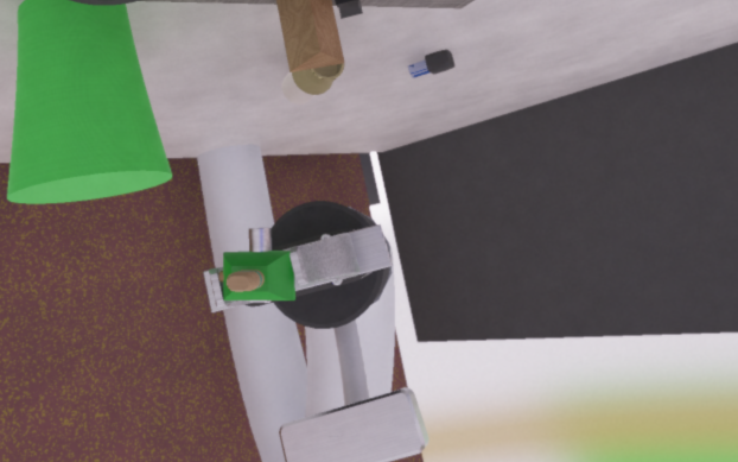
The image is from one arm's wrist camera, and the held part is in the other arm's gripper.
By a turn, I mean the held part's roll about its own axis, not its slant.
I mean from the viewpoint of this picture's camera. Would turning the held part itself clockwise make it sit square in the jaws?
no

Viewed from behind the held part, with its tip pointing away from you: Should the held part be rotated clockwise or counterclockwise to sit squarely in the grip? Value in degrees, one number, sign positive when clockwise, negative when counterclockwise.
13

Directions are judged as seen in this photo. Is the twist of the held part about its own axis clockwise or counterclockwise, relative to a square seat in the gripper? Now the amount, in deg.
clockwise, 13°

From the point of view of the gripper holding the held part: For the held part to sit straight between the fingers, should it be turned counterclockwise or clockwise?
clockwise
